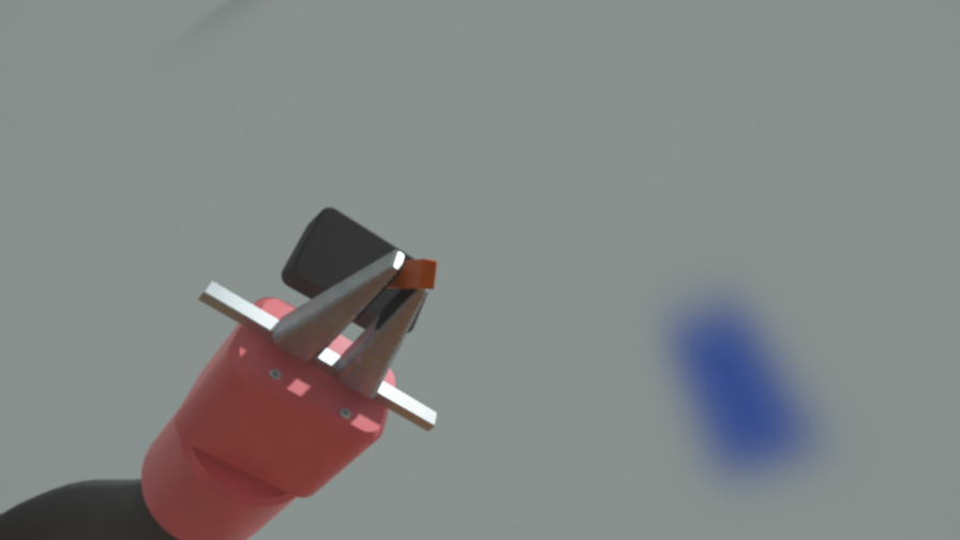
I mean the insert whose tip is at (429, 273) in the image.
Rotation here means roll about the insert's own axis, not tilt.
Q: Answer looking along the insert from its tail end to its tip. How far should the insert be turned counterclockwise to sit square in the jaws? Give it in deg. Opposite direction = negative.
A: 25.0

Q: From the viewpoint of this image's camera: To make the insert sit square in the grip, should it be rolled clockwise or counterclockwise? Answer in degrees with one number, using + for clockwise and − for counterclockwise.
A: 25.0

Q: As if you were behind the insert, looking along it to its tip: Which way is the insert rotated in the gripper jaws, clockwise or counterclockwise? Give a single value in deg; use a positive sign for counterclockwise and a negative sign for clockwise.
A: -25.0

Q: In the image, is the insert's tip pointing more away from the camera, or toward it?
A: toward

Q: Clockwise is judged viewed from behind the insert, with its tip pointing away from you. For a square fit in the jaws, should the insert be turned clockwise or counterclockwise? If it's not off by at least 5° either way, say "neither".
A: counterclockwise
